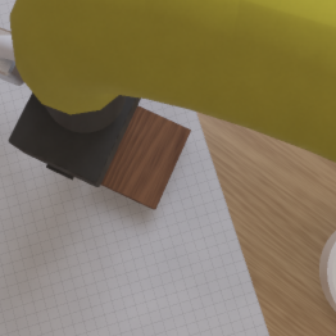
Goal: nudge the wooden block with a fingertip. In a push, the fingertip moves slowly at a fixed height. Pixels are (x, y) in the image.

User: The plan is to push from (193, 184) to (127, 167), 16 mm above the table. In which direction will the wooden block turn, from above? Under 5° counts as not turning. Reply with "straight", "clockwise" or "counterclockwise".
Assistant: clockwise
